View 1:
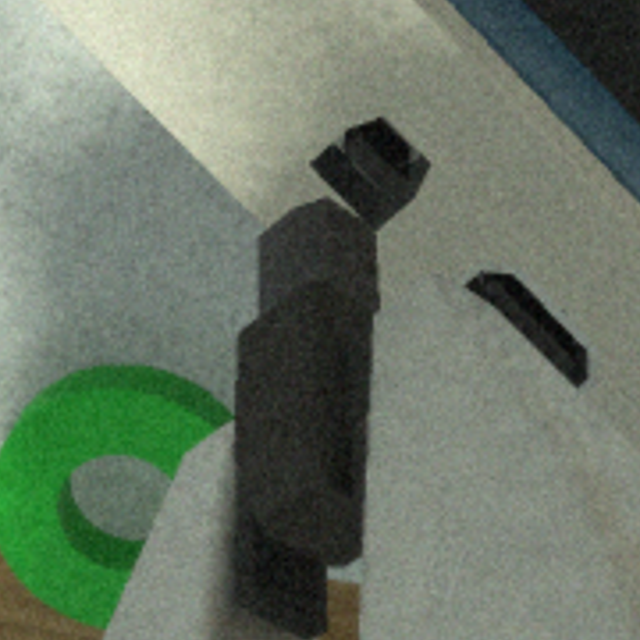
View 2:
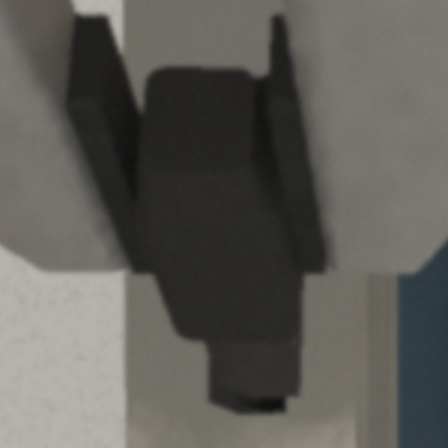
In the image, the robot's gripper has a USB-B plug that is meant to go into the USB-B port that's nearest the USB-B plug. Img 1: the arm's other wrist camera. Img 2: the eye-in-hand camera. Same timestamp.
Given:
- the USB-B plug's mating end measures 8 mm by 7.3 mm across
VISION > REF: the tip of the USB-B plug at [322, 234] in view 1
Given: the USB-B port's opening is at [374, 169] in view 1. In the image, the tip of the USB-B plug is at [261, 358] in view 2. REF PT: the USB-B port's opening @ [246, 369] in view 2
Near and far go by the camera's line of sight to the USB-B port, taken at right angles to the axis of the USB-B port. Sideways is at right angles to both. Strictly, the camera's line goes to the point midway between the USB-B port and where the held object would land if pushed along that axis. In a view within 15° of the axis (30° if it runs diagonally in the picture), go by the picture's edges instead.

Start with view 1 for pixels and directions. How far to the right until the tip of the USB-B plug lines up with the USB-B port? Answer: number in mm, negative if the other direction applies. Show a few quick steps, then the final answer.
Leading end at [322, 234], USB-B port at [374, 169]
Gap along the axis ≈ 8.9 mm
Pushed straight in, it lands at [329, 200]
Its miss has a component of 39.4 px to the left
Scale that way ≈ 11.19 px/mm
Offset = 39.4 / 11.19 = 3.5 mm
=> 3.5
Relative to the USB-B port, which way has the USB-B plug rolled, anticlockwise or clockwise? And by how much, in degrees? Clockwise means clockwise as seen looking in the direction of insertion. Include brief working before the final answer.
Across its leading end, its midline runs from [287, 210] to [356, 256]
Matched to the USB-B port, that would run from [288, 209] to [354, 257]
So it's rolled about 3° anticlockwise
=> Anticlockwise, 3°
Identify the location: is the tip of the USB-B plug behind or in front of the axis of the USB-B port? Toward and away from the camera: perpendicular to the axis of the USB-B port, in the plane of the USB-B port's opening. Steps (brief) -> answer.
View 1: leading end at [322, 234], USB-B port at [374, 169]
View 2: leading end at [261, 358], USB-B port at [246, 369]
Let g be the gap along the axis, d the offset away from view 1's camera, and s the offset to the right in view 1
s ≈ -3.5 mm
In view 1 it looks 6.1 mm out along the axis: 0.3 g + 0.95 d + 0.04 s = 6.1
In view 2 it looks -0.8 mm out along the axis: 0.41 g - 0.46 d + 0.79 s = -0.8
Solving: g = 9.0 mm, d = 3.7 mm
=> Behind
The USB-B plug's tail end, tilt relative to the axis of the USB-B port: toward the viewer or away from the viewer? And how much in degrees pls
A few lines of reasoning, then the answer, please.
If it were straight, the USB-B plug would be seen about 20° from end-on
It's seen about 43° from end-on
Its tail end leans 43 - 20 = 23° away from the viewer, so its leading end points toward the viewer
=> Away, 23°
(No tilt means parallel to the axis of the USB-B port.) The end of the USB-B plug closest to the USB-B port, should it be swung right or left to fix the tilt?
It should be swung right.
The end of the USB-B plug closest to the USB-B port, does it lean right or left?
It leans left.
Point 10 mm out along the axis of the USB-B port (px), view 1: [369, 205]
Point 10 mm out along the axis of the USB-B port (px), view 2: [203, 351]
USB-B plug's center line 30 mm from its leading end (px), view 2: [199, 125]
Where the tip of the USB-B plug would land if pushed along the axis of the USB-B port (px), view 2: [296, 374]
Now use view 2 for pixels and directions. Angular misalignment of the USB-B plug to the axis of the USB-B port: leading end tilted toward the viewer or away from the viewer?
Away
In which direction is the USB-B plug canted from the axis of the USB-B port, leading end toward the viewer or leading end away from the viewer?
Away
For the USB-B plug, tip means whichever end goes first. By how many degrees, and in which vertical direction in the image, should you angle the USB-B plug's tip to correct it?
24° up
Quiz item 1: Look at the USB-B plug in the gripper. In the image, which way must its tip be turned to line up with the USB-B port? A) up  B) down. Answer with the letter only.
A
